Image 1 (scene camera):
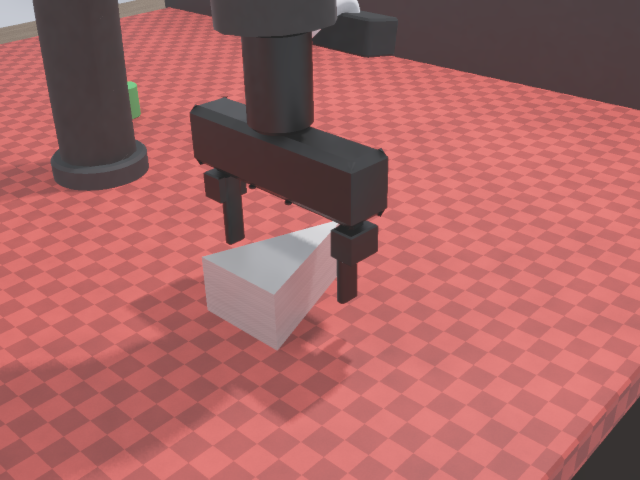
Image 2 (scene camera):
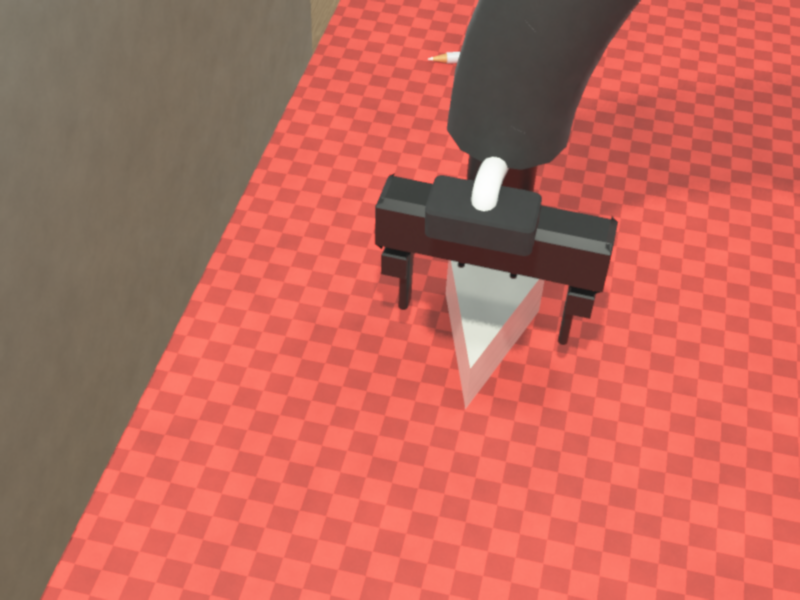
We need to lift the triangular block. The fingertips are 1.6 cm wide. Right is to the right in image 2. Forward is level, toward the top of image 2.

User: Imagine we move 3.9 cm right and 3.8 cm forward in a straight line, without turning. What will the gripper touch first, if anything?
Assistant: The triangular block
